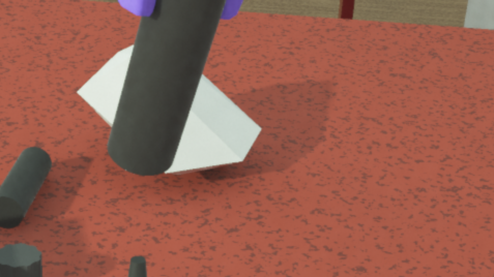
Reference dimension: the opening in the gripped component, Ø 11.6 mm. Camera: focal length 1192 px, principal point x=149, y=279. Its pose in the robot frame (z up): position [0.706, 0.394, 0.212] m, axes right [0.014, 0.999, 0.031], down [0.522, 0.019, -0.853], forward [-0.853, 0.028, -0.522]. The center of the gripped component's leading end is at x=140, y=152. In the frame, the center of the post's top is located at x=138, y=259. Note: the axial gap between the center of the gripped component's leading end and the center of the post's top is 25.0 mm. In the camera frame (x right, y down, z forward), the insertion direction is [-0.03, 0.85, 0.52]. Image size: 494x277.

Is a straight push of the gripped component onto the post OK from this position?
Not yet. Tilt the gripped component's tail end 11.2° left and 16.4° farther from the camera, pivoting on its bottom. Then guide it straight on.

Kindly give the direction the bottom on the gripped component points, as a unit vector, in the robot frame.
[-0.28, -0.19, -0.94]

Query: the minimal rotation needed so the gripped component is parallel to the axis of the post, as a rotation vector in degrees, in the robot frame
[11, -16, 0]

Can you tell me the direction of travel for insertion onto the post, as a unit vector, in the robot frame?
[0.00, 0.00, -1.00]
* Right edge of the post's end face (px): x=145, y=259
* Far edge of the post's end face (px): x=138, y=255
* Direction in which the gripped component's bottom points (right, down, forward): [-0.22, 0.65, 0.73]
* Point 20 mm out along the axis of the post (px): x=140, y=175
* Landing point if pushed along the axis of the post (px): x=137, y=258
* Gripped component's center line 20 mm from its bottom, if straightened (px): x=143, y=59
